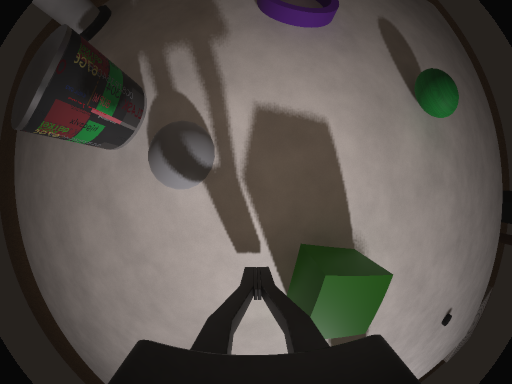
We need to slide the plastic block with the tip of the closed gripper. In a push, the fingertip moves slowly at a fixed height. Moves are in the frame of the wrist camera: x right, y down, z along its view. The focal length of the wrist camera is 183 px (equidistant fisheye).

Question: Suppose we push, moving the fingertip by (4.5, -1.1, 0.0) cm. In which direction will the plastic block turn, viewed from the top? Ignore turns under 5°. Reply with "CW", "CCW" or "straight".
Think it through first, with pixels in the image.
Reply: The push goes from (256, 272) to (312, 257).
In the image, it goes mostly right.
The center of mass is at (333, 289). Projected to the push's height, it's at (325, 278).
The push's line passes above the center of mass.
Pushing right, above the center of mass, turns it clockwise.
Answer: CW

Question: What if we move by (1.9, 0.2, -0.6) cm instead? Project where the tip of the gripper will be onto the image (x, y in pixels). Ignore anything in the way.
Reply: (281, 276)
